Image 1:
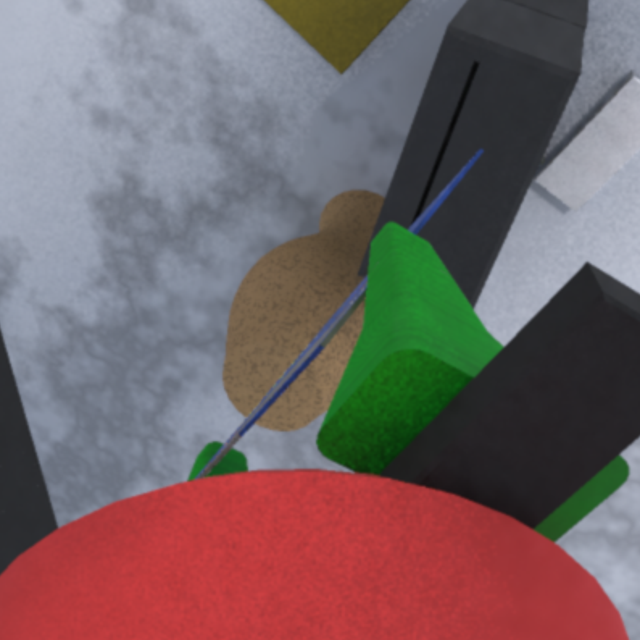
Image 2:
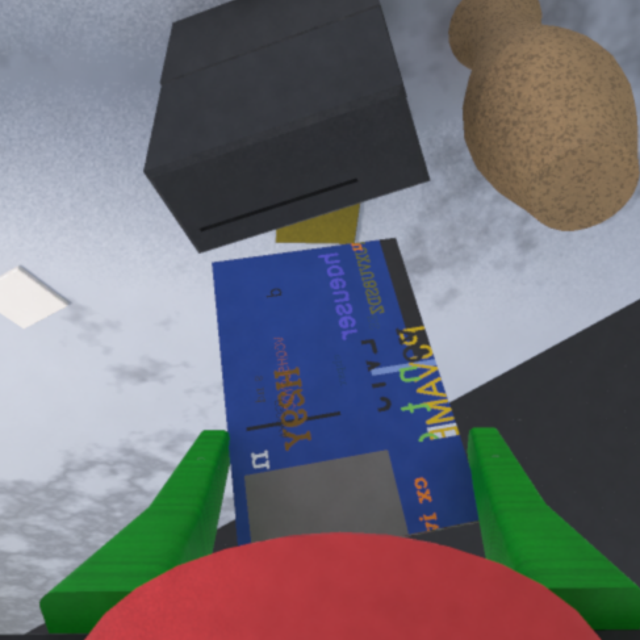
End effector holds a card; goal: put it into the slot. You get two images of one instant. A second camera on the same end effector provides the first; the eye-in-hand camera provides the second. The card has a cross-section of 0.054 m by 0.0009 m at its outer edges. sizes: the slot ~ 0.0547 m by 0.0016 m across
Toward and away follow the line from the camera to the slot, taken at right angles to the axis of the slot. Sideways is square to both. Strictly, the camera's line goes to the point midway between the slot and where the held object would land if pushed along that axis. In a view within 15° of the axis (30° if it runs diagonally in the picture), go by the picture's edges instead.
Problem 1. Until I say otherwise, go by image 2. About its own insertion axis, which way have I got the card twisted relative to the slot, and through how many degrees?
Clockwise, through 18 degrees.
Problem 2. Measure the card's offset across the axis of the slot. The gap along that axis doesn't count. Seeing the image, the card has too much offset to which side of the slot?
The right
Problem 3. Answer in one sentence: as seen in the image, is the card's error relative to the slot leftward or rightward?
Its error is rightward.
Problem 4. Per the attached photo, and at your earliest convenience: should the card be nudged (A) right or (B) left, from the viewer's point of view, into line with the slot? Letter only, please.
B
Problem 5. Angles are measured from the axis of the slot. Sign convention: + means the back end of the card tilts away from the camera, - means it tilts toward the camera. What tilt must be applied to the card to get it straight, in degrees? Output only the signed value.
-6
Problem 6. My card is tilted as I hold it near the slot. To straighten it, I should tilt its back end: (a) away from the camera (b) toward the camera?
b
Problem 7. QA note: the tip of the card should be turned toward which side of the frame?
Right
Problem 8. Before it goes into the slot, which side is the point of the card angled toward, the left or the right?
It's angled toward the left.
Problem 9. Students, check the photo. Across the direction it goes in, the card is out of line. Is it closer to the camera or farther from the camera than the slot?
Closer
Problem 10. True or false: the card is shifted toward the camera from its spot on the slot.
True
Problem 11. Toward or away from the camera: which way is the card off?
Toward the camera
